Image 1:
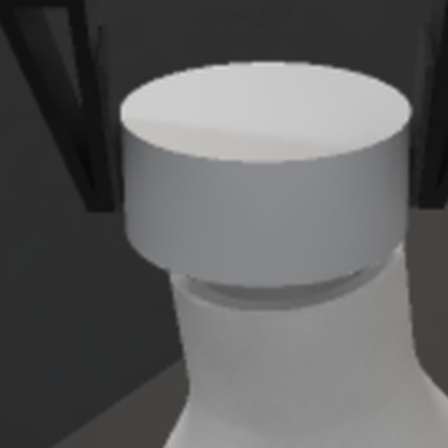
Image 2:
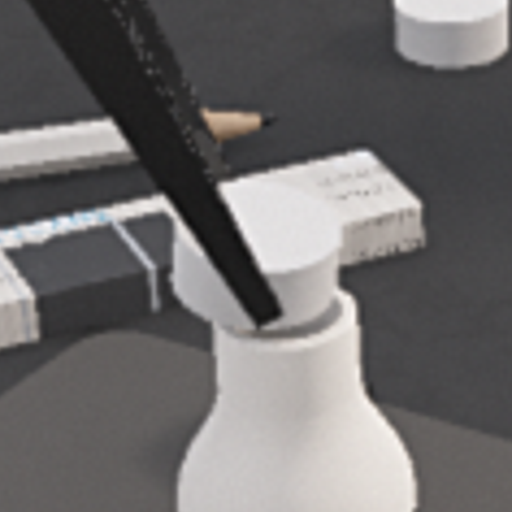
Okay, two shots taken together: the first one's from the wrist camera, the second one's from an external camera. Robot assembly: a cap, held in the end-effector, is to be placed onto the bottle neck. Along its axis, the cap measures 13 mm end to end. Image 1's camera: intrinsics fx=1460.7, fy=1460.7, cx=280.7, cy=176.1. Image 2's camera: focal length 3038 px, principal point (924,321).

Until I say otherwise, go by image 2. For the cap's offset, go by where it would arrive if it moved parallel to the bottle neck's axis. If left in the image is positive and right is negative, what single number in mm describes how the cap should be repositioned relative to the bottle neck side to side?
-5.2 mm
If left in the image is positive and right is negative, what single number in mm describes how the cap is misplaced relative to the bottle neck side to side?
+5.2 mm
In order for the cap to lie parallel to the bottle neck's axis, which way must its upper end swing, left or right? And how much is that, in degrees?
Left, 7 degrees
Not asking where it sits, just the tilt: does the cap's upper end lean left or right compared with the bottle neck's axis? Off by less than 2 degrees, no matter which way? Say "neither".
Right
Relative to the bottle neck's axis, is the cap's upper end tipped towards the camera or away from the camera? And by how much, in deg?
Towards, 6 degrees
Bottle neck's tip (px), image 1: (284,246)
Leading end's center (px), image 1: (266,225)
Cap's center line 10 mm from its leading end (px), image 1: (265,136)
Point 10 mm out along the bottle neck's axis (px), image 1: (273,166)
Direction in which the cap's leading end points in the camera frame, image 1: [0.00, 0.92, 0.38]
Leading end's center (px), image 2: (253,284)
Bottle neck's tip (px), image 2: (284,311)
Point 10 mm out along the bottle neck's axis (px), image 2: (281,264)
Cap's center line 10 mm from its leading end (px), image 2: (257,239)
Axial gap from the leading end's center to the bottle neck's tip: 5.9 mm
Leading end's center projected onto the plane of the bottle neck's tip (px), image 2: (255,312)
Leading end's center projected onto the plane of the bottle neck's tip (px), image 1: (273,272)
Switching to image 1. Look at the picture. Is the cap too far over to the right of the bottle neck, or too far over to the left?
left
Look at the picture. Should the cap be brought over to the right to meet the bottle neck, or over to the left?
right
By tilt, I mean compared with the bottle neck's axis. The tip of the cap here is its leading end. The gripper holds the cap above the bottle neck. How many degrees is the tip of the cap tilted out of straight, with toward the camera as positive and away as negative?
+6°
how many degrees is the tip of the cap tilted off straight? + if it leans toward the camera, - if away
+6°
